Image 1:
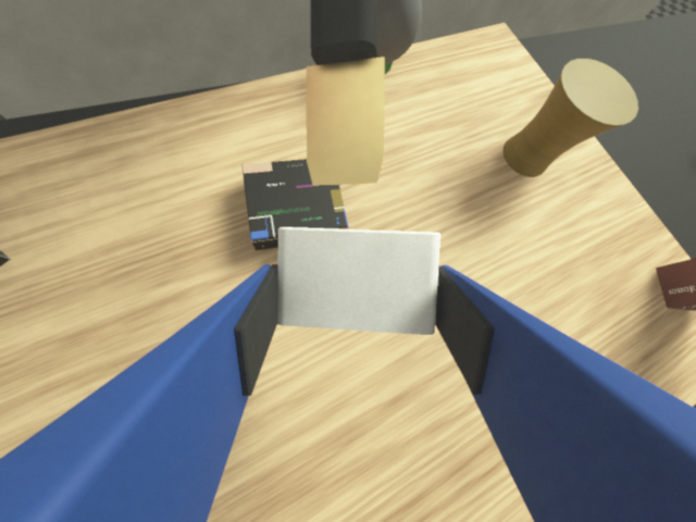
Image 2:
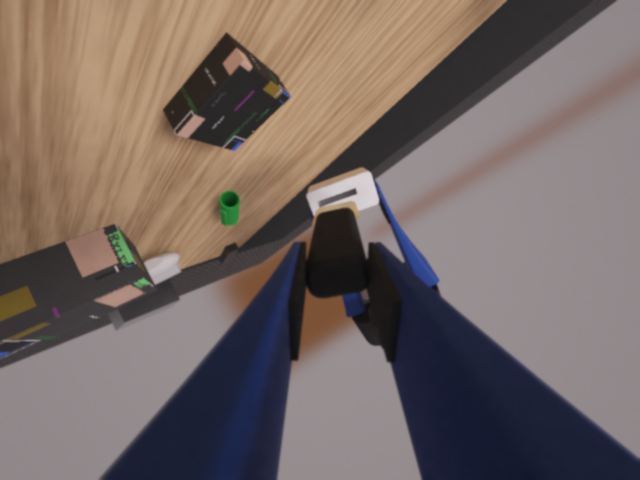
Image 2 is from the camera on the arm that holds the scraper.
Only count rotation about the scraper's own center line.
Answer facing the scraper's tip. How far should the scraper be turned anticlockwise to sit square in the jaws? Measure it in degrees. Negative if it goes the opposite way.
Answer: 14
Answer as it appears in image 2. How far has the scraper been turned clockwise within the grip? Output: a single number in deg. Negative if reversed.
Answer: -14
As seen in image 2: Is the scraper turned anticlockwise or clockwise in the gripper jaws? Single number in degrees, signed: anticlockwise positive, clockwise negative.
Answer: 14
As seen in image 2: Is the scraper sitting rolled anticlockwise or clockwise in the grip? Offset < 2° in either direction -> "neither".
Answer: anticlockwise
